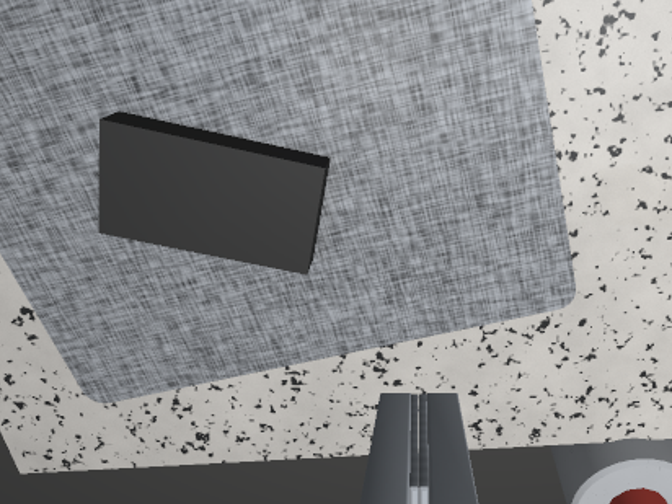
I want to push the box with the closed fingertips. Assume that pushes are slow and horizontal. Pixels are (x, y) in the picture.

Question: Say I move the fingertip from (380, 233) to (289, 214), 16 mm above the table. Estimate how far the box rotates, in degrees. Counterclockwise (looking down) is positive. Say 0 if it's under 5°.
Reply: 0
